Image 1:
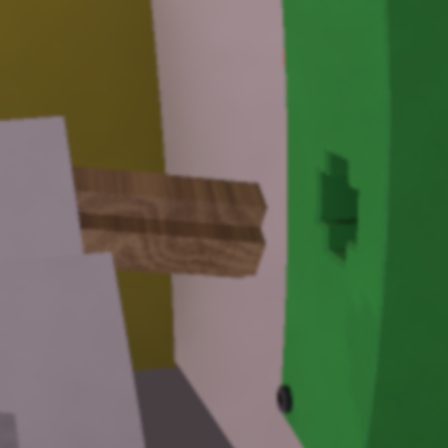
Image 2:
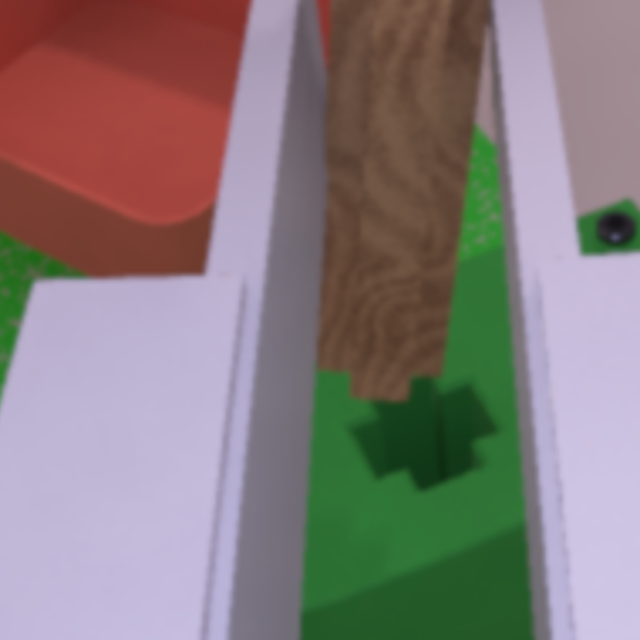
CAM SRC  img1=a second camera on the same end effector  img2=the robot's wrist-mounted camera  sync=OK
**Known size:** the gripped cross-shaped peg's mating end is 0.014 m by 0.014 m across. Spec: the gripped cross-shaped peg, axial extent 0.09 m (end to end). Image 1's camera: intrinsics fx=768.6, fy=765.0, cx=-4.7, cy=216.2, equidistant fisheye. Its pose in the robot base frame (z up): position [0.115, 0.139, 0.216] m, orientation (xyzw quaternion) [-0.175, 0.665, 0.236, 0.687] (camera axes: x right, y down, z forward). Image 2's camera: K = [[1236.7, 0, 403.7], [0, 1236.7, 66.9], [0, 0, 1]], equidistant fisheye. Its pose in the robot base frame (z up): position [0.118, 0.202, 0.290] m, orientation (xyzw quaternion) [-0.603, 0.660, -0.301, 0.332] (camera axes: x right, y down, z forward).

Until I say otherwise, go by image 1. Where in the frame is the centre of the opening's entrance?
[335, 207]
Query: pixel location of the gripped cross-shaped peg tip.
[251, 231]
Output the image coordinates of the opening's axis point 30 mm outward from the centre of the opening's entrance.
[146, 222]
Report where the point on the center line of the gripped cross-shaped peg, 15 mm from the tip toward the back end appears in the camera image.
[158, 223]
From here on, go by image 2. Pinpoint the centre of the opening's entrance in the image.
[424, 427]
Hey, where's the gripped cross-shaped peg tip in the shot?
[379, 353]
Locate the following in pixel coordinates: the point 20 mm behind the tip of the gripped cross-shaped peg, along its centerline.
[390, 218]
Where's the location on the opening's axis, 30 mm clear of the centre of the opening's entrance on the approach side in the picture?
[405, 253]
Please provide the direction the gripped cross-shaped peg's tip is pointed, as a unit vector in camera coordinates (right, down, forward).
[-0.07, 0.84, 0.54]
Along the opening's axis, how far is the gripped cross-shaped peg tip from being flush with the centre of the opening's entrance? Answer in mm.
13 mm
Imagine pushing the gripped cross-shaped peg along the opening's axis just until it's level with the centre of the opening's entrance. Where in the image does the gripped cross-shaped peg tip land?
[389, 421]
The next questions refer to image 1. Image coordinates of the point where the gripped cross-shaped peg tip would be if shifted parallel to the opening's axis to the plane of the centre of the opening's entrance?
[328, 225]
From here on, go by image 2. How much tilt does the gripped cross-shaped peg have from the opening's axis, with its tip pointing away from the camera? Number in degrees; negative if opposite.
-3
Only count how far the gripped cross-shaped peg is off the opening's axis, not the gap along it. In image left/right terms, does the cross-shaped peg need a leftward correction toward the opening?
No
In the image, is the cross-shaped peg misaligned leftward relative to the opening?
Yes
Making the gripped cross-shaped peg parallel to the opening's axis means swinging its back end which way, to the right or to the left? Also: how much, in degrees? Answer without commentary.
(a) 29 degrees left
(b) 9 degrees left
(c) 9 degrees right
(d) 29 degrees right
b
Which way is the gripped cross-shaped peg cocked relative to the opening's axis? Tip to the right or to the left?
Left
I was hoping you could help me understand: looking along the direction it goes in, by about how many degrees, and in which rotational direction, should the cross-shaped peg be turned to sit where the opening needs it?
23° counterclockwise
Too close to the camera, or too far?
Too far.
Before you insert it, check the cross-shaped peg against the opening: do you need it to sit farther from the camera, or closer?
Closer
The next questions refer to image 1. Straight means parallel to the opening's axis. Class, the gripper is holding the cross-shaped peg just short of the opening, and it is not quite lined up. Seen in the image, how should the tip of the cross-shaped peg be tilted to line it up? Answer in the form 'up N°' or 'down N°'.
up 9°
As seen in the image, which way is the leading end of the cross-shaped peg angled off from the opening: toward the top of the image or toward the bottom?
bottom
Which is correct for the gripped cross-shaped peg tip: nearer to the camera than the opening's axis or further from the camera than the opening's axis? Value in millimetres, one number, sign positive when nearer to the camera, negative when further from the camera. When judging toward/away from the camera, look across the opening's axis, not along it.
-3
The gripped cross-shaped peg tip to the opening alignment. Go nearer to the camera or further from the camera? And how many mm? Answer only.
3 mm nearer
